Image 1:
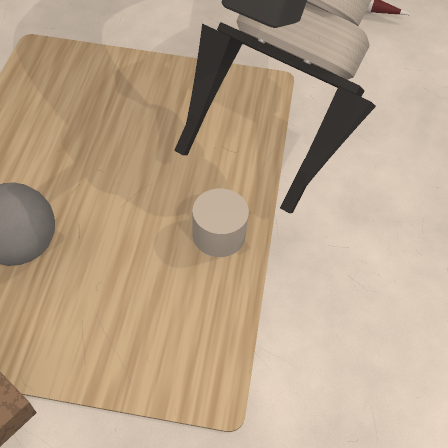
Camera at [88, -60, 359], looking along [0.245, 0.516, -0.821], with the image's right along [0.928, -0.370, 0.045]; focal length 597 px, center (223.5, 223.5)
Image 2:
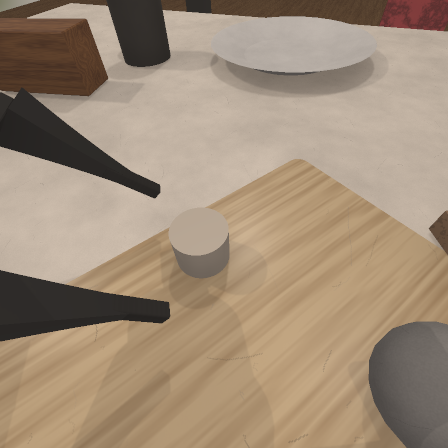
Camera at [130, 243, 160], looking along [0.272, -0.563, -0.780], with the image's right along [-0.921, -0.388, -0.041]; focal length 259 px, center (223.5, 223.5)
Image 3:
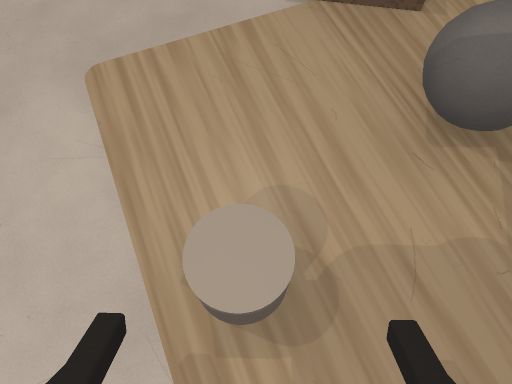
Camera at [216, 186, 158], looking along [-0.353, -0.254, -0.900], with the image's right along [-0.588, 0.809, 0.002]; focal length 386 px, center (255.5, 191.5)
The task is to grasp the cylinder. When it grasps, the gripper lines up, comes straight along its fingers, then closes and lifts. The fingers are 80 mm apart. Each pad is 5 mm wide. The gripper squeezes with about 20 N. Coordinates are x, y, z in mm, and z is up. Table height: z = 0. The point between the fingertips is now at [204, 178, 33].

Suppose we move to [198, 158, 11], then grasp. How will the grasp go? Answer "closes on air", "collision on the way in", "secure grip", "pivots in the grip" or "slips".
secure grip

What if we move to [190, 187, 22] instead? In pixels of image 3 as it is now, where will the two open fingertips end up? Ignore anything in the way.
[185, 308] and [420, 314]

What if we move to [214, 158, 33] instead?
[60, 309] and [316, 316]

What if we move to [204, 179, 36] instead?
[126, 324] and [393, 331]

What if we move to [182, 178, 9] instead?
[186, 281] and [395, 286]

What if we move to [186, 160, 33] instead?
[128, 244] and [367, 249]
